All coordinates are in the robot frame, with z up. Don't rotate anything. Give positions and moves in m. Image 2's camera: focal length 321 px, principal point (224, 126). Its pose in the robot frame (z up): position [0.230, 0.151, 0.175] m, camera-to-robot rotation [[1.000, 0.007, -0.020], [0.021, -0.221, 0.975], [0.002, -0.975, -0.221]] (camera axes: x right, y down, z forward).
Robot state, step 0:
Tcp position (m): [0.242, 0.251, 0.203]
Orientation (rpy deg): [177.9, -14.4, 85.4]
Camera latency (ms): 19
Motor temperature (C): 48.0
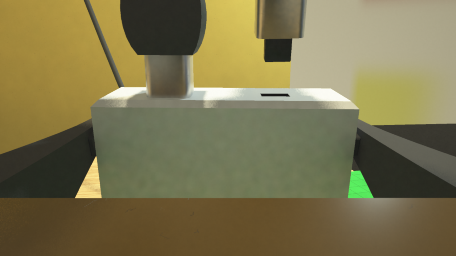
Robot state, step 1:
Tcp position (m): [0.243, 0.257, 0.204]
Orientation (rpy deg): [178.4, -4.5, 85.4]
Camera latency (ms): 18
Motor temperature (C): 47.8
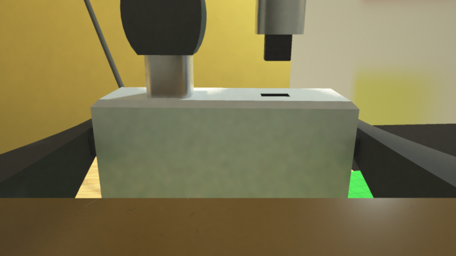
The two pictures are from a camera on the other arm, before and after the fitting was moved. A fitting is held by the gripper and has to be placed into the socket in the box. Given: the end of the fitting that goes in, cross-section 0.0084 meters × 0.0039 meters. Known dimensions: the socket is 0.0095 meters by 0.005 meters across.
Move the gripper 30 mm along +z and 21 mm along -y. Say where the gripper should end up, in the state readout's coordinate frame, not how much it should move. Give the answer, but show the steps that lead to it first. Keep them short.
Now at [0.243, 0.257, 0.204]
Move by [0.000, -0.021, 0.030]
x: 0.243 + 0.000 = 0.243
y: 0.257 - 0.021 = 0.236
z: 0.204 + 0.030 = 0.234
Answer: [0.243, 0.236, 0.234]

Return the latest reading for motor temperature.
47.8 C

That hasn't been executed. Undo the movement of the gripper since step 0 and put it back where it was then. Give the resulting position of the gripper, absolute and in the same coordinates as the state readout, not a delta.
[0.242, 0.251, 0.203]
